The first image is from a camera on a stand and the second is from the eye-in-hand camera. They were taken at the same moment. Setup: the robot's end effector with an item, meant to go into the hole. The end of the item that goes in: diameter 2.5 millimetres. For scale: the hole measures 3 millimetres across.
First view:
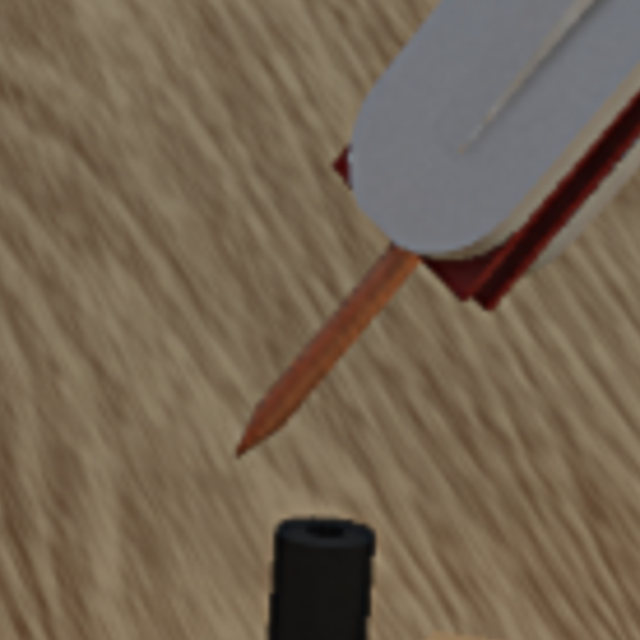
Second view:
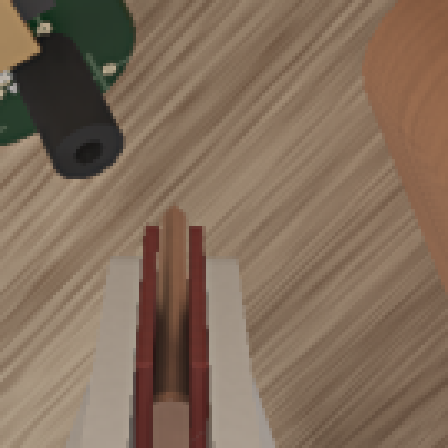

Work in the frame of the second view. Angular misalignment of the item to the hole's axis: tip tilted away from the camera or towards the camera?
away

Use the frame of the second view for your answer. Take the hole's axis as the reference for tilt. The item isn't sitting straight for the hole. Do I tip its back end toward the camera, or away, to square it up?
Away

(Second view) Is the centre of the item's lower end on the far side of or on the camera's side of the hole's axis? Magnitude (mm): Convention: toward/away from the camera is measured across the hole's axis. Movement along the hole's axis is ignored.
5.6 mm to the far side

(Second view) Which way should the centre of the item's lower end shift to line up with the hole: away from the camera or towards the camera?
towards

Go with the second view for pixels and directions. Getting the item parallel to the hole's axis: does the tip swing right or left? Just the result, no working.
left
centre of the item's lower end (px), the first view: [236, 456]
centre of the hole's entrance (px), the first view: [325, 531]
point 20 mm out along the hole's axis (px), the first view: [346, 263]
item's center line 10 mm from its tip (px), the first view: [324, 350]
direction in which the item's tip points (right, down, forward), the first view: [-0.63, 0.76, 0.14]
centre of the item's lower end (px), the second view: [174, 205]
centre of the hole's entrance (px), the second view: [89, 152]
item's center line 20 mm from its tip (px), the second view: [172, 308]
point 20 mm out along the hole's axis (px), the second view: [170, 318]
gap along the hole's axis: 6.0 mm
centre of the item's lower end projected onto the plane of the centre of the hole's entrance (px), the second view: [150, 161]
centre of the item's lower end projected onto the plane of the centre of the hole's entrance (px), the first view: [230, 537]
